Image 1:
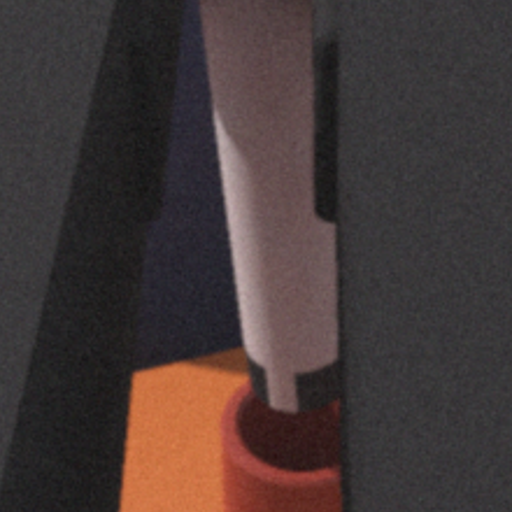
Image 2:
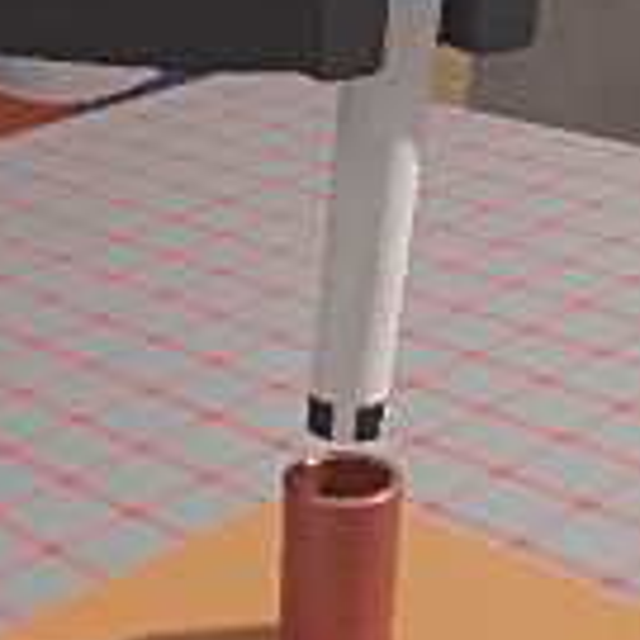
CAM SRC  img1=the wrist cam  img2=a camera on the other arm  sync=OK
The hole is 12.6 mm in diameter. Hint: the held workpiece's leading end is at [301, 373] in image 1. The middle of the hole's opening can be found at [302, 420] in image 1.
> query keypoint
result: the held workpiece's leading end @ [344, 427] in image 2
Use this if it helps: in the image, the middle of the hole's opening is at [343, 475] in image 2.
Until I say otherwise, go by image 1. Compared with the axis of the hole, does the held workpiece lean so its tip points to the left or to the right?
Right
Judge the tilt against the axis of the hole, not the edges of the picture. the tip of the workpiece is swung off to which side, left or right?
right
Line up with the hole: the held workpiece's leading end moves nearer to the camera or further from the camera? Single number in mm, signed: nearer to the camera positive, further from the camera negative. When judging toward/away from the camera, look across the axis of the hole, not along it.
-0.3
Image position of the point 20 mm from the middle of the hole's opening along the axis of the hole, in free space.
[302, 267]
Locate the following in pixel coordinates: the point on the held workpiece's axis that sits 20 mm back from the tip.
[283, 214]
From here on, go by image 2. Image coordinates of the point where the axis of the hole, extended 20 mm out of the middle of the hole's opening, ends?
[349, 330]
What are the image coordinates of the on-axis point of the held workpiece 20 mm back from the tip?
[362, 274]
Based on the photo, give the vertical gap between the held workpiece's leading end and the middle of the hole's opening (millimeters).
6.8 mm
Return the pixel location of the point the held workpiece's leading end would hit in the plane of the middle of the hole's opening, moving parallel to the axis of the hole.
[342, 474]
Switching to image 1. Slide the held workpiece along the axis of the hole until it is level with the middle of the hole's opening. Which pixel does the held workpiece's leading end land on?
[301, 423]
